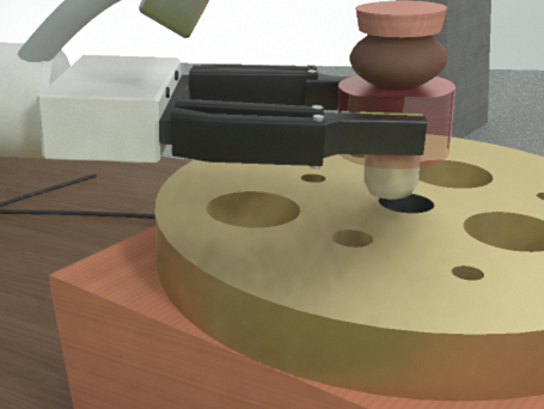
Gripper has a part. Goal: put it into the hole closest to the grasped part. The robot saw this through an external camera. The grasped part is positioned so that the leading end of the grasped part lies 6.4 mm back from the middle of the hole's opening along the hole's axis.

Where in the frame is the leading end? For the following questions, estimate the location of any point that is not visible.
[390, 191]
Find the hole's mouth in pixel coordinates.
[406, 202]
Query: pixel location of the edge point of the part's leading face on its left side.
[368, 190]
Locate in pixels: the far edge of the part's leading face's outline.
[391, 183]
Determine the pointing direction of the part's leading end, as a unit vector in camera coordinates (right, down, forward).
[0.02, 0.89, 0.45]
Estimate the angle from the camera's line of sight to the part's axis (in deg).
69°
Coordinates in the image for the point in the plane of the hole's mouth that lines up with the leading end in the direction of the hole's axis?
[389, 202]
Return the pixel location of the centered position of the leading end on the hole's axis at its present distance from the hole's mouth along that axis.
[407, 190]
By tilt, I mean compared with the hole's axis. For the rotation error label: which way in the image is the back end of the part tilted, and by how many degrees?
Left, 3°
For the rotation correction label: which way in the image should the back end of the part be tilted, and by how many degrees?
Right, 3°
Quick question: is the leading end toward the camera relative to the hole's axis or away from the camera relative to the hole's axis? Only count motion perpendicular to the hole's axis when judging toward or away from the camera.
Toward
